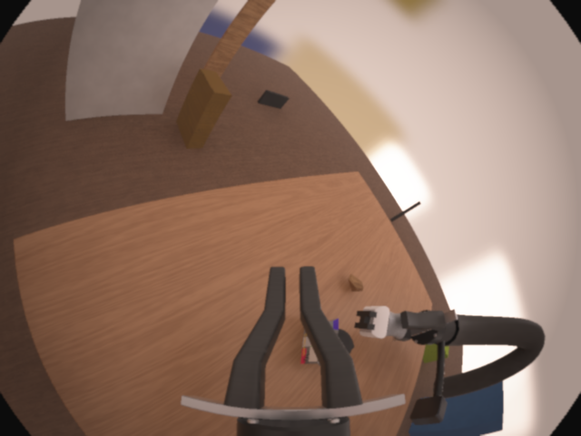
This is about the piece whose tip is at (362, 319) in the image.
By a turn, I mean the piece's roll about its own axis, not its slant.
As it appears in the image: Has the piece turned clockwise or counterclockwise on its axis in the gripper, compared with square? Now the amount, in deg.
clockwise, 18°

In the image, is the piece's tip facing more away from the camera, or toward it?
toward

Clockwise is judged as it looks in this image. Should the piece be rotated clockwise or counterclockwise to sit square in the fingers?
counterclockwise

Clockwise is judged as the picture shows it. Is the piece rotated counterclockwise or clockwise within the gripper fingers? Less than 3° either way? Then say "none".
clockwise
